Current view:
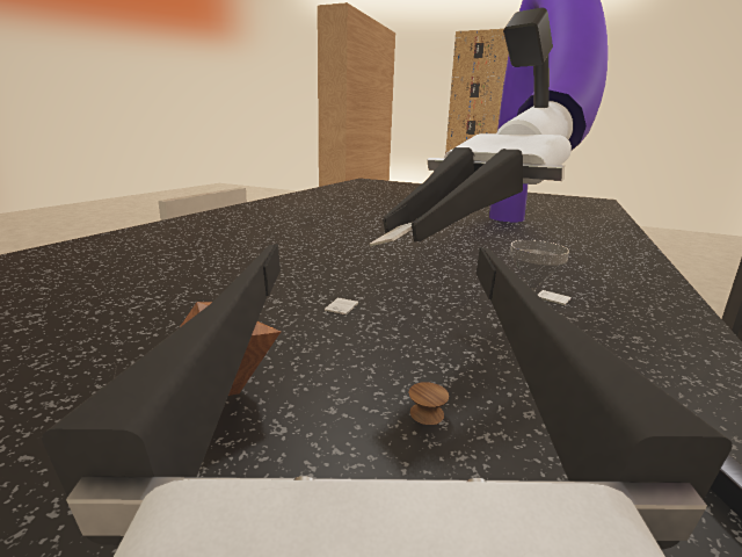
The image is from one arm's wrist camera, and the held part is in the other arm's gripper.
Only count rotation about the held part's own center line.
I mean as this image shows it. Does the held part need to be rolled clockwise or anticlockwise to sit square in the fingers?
clockwise
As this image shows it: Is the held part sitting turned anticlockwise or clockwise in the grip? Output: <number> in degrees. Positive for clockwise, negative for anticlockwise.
-21
